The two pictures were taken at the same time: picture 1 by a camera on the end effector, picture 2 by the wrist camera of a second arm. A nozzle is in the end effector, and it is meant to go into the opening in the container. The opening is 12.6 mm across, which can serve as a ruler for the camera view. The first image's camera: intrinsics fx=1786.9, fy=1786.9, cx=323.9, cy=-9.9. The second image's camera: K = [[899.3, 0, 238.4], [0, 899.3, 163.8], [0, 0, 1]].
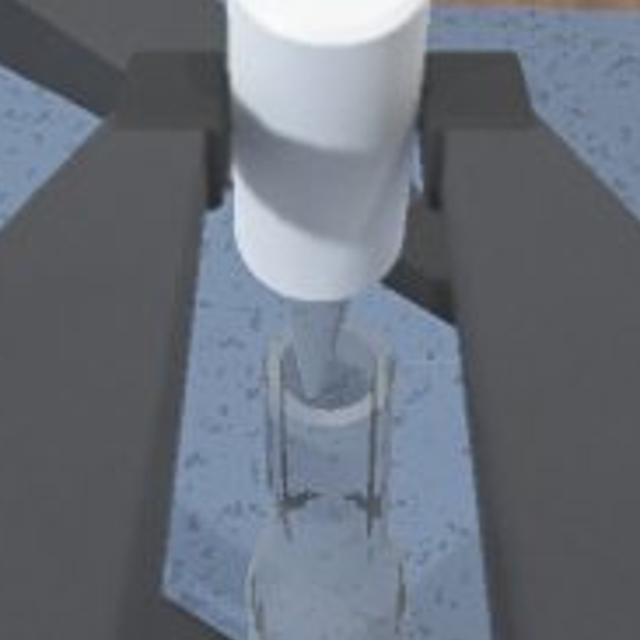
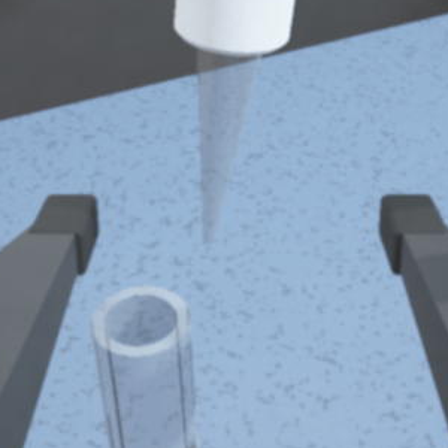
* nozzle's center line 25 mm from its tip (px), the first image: (316, 286)
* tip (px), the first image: (312, 390)
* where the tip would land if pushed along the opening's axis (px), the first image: (313, 454)
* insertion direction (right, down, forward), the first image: [0.00, 0.73, 0.68]
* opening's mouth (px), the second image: (140, 319)
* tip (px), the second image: (208, 240)
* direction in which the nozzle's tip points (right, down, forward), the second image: [-0.11, 0.87, 0.48]

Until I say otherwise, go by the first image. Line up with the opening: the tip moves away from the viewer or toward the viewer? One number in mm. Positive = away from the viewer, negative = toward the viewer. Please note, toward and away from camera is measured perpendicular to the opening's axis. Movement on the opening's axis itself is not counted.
13

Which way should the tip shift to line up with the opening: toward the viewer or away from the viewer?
away
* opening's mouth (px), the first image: (328, 367)
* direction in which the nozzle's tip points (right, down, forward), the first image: [-0.02, 0.61, 0.79]

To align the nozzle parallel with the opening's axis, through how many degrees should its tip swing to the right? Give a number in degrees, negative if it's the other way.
1

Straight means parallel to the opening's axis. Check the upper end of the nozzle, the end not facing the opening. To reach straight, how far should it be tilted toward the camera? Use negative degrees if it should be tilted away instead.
-9°

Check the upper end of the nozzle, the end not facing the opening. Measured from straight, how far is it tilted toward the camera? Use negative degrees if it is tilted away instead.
9°
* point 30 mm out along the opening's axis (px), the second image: (125, 176)
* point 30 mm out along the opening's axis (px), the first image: (329, 215)
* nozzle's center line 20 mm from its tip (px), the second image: (220, 134)
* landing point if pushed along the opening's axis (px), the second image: (211, 301)

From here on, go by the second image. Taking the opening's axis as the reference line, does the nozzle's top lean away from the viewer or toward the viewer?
away

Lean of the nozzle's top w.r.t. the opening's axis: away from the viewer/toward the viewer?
away

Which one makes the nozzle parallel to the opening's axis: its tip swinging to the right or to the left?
right
